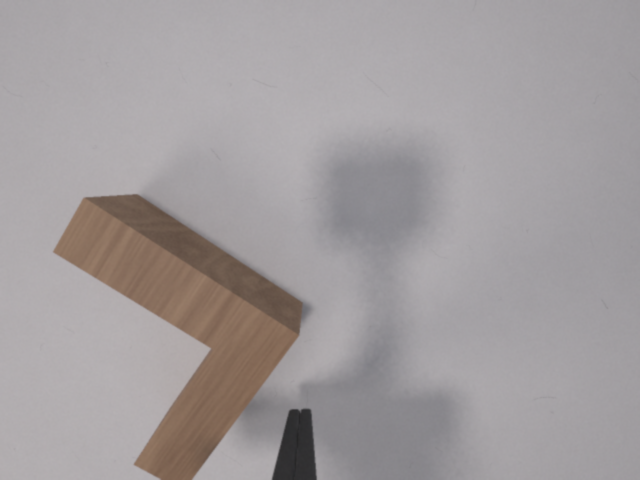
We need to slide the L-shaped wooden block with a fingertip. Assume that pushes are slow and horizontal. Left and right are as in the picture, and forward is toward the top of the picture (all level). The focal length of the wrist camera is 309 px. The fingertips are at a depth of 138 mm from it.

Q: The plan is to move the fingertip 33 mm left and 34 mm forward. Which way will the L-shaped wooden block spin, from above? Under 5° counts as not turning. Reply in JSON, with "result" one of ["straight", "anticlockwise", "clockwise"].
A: {"result": "straight"}
